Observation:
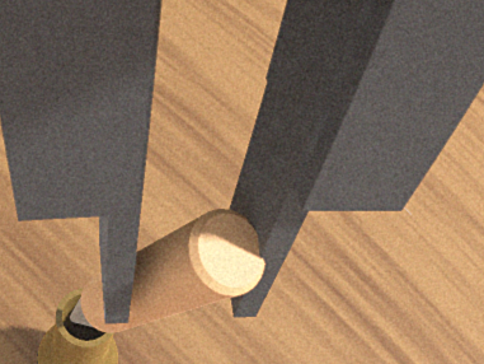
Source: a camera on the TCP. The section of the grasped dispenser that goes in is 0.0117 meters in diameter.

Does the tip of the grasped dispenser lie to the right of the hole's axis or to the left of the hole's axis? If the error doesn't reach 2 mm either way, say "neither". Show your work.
Tip at [74, 317], hole at [86, 317]
Gap along the axis ≈ 0.5 mm
Pushed straight in, it lands at [74, 318]
Its miss has a component of 11.9 px left
Scale that way ≈ 4.06 px/mm
Offset = 11.9 / 4.06 = 2.9 mm
Answer: Left
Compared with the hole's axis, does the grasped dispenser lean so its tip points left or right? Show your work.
Tip at [74, 317]
50 mm back along its center line: [161, 280]
If it were straight, that would be at [89, 226]
The difference has a component of 80.7 px right
At about 5.69 px/mm, that's 80.7 / 5.69 = 14.2 mm
Its top leans asin(14.2 / 50) = 16° that way, so its tip points left
Answer: Left
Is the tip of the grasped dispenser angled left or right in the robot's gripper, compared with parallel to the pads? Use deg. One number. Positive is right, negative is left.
-19
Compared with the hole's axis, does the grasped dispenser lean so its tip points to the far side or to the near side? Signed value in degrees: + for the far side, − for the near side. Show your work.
Tip at [74, 317]
50 mm back along its center line: [161, 280]
If it were straight, that would be at [89, 226]
The difference has a component of 33.2 px to the near side
At about 5.15 px/mm, that's 33.2 / 5.15 = 6.4 mm
Its top leans asin(6.4 / 50) = 7° that way, so its tip points to the far side
Answer: 7
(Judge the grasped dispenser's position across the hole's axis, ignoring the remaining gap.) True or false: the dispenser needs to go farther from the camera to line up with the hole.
True
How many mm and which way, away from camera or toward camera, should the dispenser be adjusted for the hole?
0.9 mm away from the camera.
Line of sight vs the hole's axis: 19°
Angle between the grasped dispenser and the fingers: 25°
